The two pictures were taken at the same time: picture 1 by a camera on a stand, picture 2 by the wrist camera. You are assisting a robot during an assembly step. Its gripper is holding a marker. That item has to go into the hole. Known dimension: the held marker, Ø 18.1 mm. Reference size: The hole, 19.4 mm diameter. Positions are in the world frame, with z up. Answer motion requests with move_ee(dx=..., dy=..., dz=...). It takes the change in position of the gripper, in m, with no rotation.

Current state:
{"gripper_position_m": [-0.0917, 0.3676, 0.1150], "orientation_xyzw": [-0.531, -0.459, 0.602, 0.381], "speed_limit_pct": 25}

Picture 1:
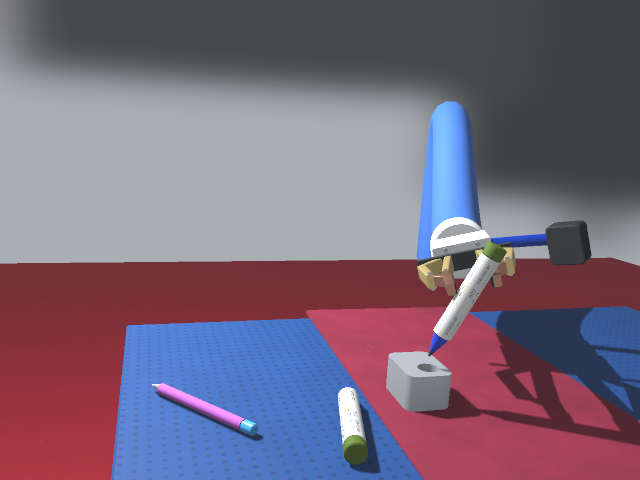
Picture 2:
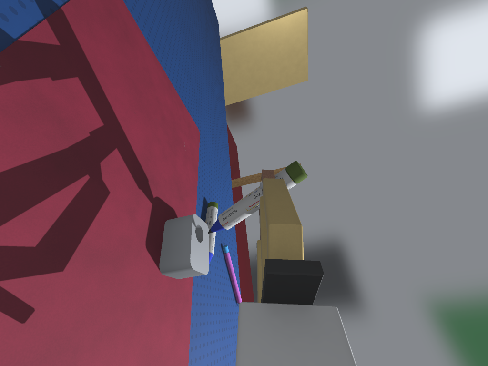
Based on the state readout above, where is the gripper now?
[-0.0917, 0.3676, 0.1150]

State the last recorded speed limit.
25%
